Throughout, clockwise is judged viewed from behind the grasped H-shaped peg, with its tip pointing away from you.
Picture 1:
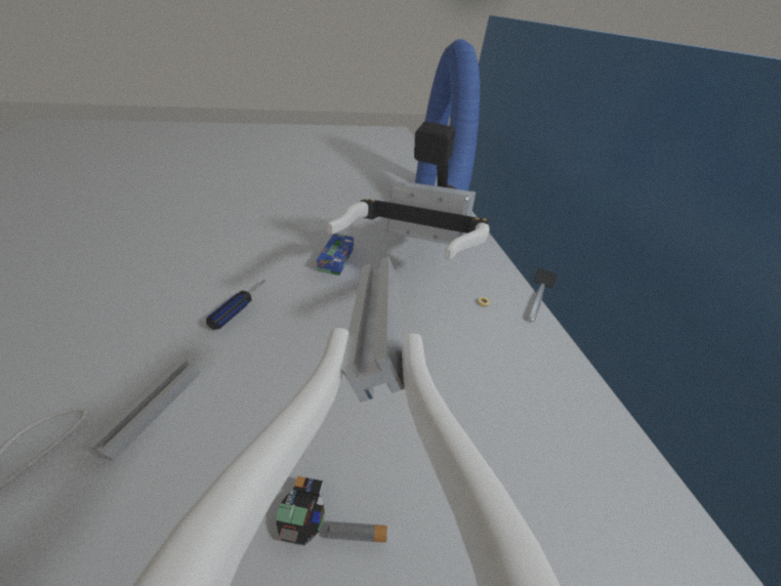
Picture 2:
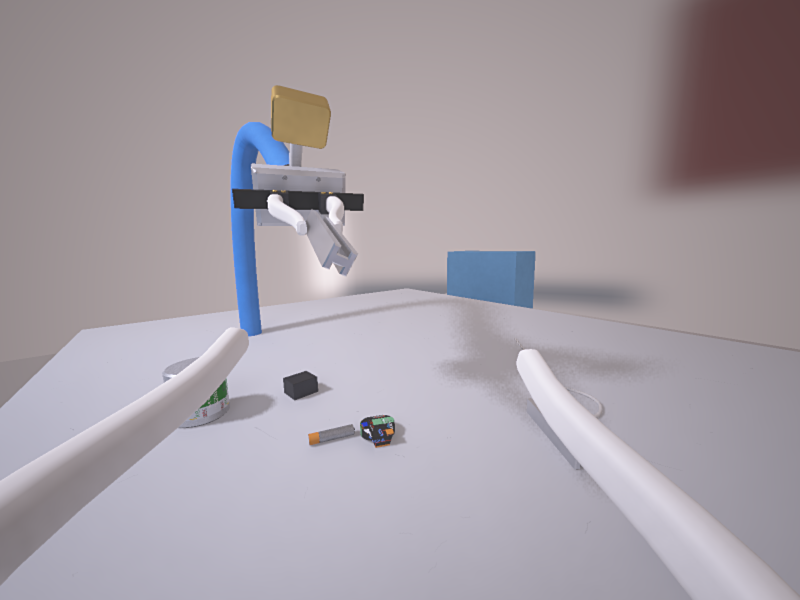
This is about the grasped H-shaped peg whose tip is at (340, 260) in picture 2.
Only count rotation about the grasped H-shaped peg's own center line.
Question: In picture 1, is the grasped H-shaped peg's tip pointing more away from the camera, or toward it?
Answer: Away
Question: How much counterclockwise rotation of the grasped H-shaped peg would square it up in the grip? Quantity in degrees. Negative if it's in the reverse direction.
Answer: -26.5
